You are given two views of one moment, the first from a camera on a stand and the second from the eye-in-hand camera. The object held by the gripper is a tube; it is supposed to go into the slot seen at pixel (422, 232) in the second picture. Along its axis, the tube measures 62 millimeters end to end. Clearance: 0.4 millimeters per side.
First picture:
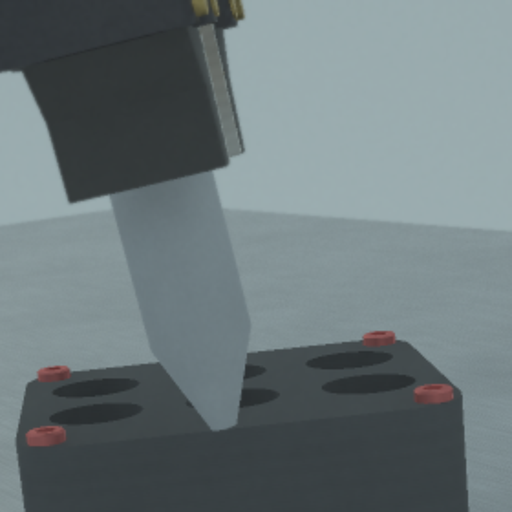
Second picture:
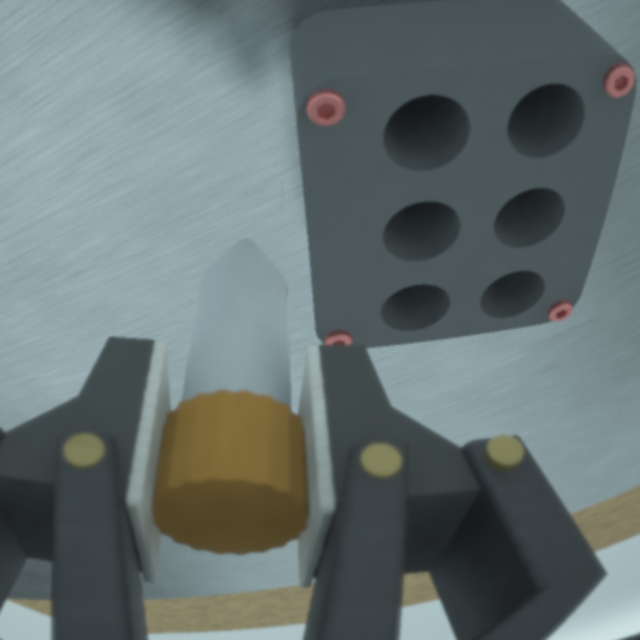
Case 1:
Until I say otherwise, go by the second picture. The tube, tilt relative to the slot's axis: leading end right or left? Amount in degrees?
left, 1°
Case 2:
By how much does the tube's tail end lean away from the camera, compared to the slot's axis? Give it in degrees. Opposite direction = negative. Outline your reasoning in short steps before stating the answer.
If it were straight, the tube would be seen about 43° from end-on
It's seen about 34° from end-on
Its tail end leans 43 - 34 = 9° towards the camera, so its leading end points away from the camera
Answer: -9
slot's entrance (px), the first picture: [232, 398]
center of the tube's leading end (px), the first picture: [224, 426]
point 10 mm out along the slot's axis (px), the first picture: [227, 343]
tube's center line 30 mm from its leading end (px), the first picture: [175, 240]
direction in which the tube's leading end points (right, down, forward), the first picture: [0.25, 0.93, 0.27]
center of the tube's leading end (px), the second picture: [245, 246]
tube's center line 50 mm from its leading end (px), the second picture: [233, 446]
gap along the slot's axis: 3.3 mm
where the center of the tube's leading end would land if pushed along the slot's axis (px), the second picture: [246, 235]
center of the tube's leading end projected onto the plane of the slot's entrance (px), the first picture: [226, 446]
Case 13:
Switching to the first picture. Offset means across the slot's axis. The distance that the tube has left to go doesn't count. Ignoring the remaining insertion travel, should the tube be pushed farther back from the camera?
Yes.
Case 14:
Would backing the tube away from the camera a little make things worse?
No
